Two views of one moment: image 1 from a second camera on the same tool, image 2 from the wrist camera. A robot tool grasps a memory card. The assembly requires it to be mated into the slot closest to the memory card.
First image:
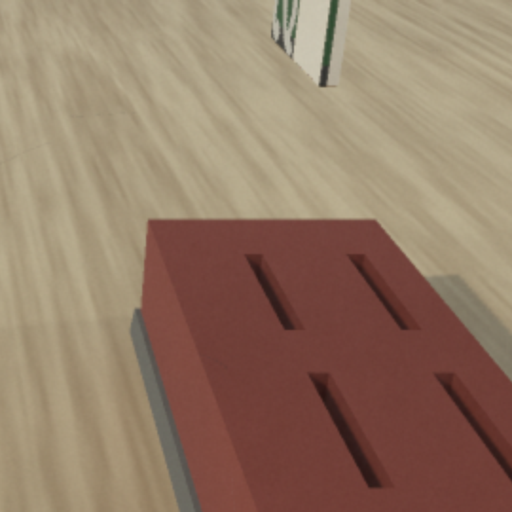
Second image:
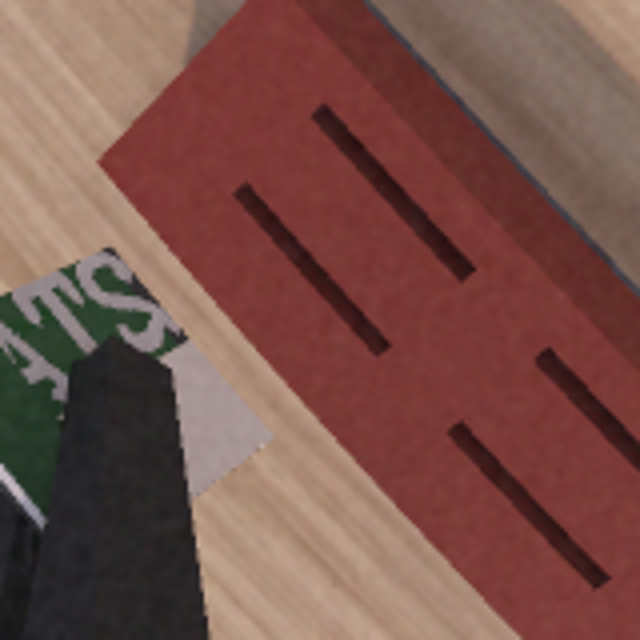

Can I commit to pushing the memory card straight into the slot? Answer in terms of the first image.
Yes. It's lined up and straight, so guide it straight in.

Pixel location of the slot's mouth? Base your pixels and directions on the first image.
(272, 289)

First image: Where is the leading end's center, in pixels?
(301, 61)

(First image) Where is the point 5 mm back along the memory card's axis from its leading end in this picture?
(307, 15)

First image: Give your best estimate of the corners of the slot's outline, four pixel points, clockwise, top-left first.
(243, 254), (262, 254), (305, 329), (284, 329)

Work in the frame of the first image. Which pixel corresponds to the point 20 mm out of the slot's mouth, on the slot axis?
(293, 130)

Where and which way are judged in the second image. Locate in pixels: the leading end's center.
(186, 346)

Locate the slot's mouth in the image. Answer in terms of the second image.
(310, 269)

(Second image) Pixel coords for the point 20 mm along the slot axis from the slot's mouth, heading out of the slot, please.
(225, 322)

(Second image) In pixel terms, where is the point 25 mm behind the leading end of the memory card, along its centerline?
(38, 433)

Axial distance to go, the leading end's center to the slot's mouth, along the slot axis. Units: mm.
28 mm

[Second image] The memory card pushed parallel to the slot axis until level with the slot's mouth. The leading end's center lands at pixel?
(310, 270)

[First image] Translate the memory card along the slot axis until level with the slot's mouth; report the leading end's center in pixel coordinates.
(271, 289)
